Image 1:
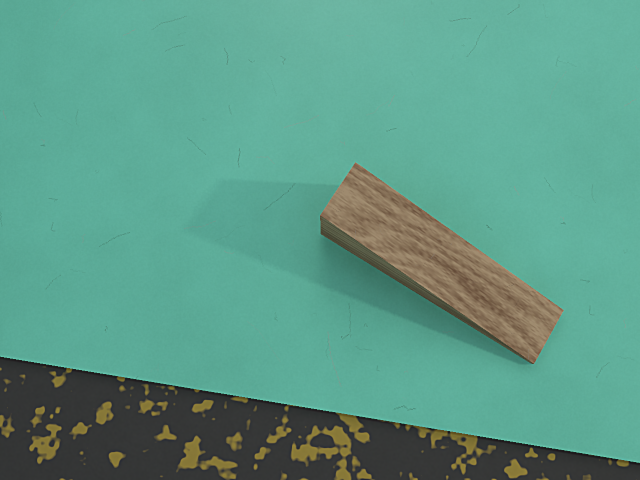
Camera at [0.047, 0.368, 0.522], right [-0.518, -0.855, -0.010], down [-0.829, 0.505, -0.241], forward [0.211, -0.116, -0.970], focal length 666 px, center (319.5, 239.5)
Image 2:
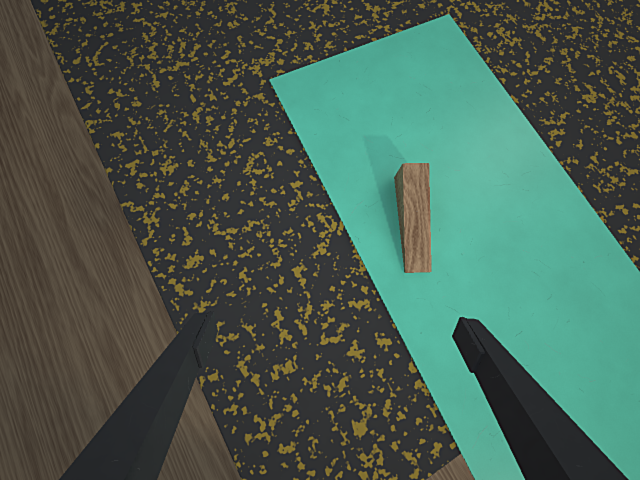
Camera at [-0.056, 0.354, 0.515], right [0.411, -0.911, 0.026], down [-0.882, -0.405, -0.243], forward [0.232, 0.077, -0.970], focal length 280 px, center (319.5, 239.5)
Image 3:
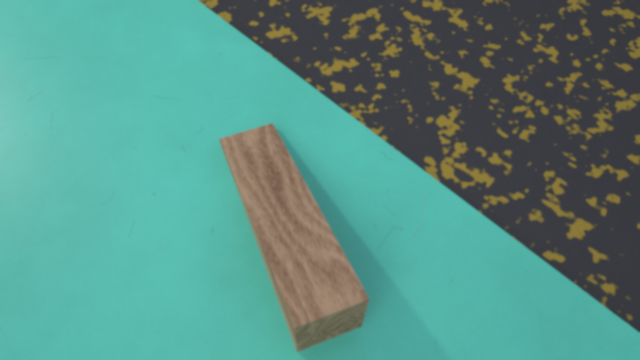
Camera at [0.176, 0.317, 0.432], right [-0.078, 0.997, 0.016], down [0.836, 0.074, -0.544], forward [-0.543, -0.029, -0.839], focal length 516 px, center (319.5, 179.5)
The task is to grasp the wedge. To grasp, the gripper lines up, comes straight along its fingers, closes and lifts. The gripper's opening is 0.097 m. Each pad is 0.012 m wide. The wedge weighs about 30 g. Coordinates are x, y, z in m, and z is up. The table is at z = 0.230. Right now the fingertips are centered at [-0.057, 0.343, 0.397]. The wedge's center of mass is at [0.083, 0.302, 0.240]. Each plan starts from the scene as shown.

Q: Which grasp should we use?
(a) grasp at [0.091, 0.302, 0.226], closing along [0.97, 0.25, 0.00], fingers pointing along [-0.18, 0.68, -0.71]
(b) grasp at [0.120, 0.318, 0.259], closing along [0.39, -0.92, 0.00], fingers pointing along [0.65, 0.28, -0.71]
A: (b)

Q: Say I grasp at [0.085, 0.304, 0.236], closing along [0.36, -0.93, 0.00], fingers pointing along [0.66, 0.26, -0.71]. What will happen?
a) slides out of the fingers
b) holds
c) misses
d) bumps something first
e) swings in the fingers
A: b

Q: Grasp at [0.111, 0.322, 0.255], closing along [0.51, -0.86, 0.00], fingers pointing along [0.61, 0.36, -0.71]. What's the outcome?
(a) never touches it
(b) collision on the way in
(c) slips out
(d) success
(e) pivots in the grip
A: d

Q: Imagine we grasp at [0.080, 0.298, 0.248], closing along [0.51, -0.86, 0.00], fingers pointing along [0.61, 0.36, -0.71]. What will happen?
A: It's held firmly, and lifts cleanly.

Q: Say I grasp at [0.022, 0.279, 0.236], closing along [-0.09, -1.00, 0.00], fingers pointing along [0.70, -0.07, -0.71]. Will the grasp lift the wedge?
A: No.

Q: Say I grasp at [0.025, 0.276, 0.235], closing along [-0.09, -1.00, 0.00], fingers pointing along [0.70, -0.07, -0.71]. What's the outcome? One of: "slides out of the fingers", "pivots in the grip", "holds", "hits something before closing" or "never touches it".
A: slides out of the fingers

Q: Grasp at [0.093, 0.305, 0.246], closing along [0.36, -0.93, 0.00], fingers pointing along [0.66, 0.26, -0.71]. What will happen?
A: It's held firmly, and lifts cleanly.

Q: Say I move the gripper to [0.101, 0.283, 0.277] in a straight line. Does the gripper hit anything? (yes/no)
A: no

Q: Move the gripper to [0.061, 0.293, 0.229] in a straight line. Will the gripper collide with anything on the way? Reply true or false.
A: true

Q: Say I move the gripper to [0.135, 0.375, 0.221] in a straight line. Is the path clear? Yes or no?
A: No

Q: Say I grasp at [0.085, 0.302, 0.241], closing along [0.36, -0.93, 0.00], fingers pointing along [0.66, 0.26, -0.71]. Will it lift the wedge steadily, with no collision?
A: Yes.
